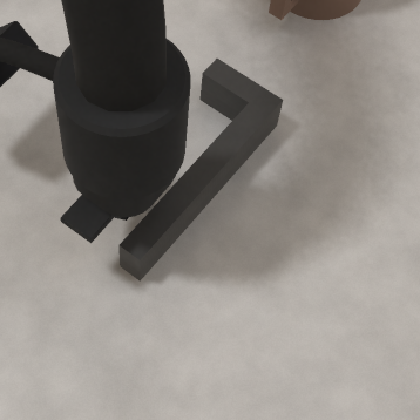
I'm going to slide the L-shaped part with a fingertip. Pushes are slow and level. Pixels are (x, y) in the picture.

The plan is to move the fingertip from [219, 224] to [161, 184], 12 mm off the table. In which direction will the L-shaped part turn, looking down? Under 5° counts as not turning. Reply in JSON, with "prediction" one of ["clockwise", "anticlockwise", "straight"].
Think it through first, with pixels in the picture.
In the picture, it goes mostly left.
The center of mass is at [209, 162].
The push's line passes below the center of mass.
Pushing left, below the center of mass, turns it clockwise.
Answer: {"prediction": "clockwise"}
